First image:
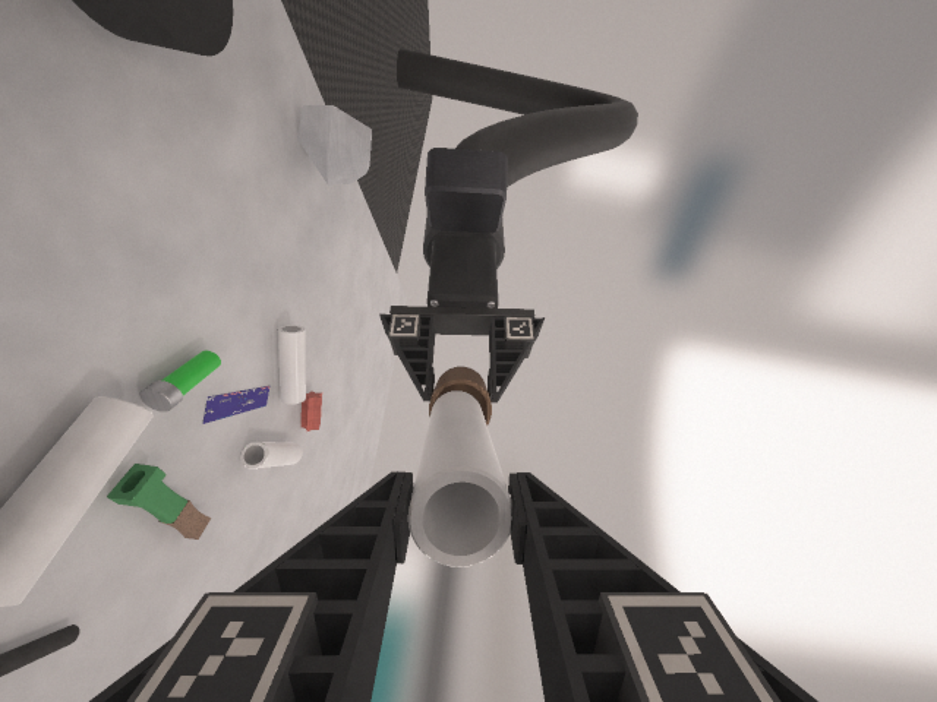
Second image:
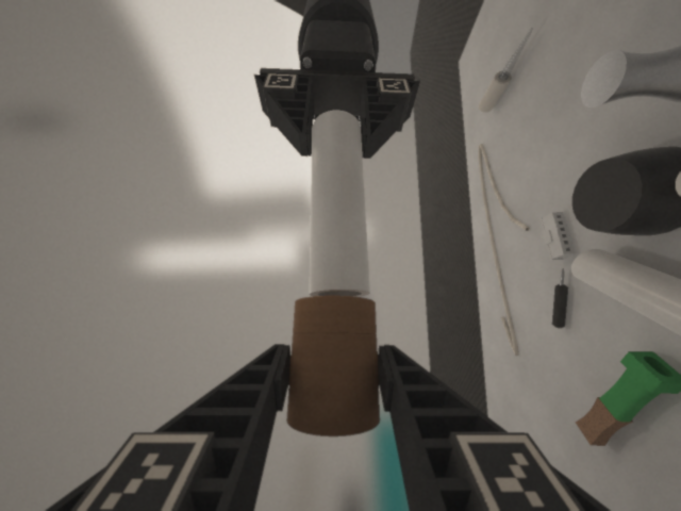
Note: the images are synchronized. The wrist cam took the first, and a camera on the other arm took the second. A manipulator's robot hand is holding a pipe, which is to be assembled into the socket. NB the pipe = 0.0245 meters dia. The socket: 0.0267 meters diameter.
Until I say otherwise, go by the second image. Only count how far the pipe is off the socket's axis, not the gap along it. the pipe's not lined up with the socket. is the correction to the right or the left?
to the left

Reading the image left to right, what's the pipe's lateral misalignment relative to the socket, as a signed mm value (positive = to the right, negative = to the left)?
+2 mm

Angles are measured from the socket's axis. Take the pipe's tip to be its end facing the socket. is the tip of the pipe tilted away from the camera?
yes

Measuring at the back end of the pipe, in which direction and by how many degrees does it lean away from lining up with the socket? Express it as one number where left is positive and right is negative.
+2°

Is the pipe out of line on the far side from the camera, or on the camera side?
On the far side from the camera, 2 mm.

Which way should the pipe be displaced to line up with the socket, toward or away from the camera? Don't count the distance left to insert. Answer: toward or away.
toward
